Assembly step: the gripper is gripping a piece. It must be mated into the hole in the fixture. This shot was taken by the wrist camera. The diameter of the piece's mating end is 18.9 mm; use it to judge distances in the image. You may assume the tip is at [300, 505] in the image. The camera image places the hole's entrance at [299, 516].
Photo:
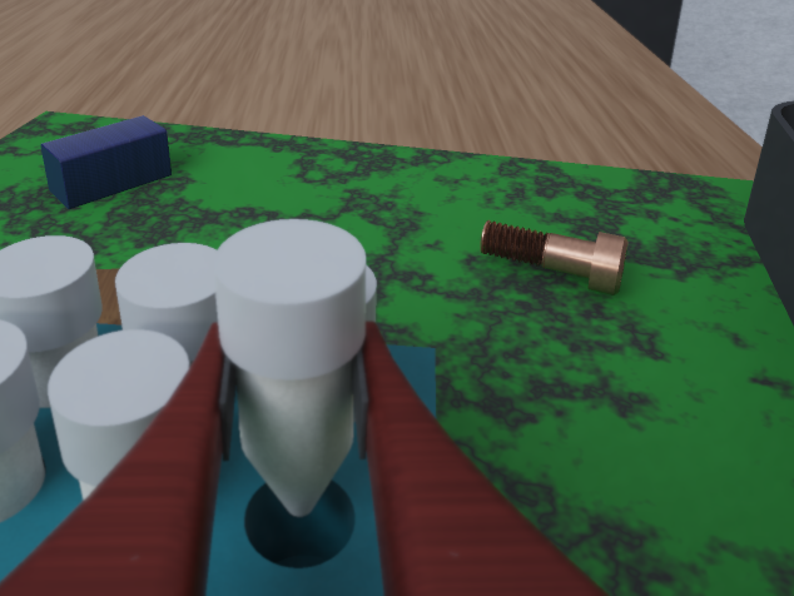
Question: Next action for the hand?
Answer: Shift the piece 2.3 mm toward the camera. Then guide it straight in.
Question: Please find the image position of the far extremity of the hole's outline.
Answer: [297, 471]
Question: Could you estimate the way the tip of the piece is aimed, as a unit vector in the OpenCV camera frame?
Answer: [0.03, 0.91, 0.42]
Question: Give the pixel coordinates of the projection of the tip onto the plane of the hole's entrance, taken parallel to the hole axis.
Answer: [300, 505]
